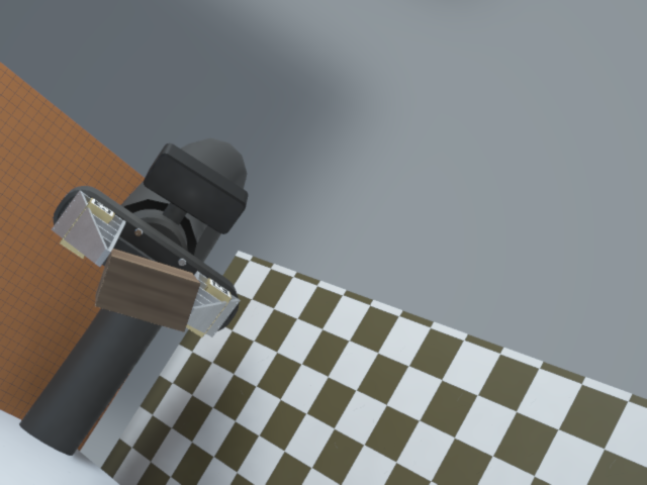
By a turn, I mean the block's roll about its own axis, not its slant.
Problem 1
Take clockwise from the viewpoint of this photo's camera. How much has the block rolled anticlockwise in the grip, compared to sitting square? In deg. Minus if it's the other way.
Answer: 17

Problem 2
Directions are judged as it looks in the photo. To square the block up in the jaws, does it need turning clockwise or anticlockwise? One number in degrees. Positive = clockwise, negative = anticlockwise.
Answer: 17
